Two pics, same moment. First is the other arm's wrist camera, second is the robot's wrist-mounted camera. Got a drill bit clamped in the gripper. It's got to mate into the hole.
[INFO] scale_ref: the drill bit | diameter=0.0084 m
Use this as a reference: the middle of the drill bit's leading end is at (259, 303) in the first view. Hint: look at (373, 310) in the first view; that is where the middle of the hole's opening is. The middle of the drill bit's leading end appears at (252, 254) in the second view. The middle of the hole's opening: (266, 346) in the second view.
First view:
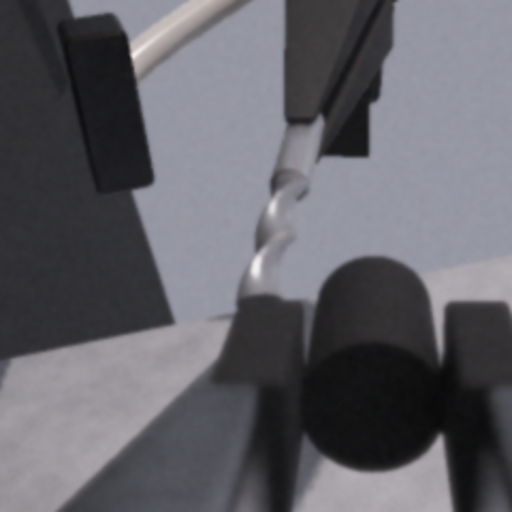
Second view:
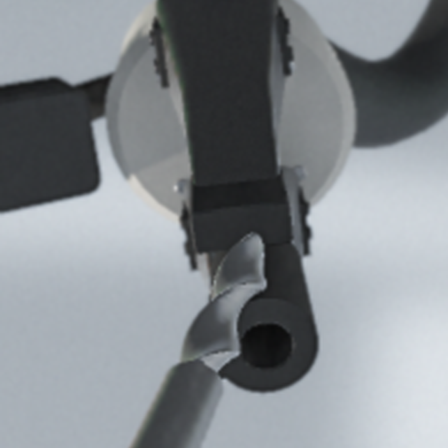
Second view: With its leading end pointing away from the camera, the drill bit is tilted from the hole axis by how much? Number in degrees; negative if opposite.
-3
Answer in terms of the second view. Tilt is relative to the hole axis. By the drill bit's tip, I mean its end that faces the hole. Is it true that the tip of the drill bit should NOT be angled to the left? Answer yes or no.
no
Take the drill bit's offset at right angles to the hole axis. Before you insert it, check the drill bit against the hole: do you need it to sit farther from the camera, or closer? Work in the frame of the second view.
Farther
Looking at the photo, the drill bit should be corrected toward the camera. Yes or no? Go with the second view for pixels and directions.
No
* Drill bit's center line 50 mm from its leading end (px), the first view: (294, 169)
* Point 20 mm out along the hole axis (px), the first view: (373, 270)
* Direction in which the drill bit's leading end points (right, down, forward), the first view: [-0.06, 0.56, -0.83]
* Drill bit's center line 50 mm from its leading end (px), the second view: (178, 419)
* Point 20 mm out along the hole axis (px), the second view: (273, 401)
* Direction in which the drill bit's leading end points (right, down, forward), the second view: [-0.01, -0.41, 0.91]
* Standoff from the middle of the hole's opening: 2.4 mm
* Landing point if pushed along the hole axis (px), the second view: (252, 249)
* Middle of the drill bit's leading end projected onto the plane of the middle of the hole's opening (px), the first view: (257, 308)
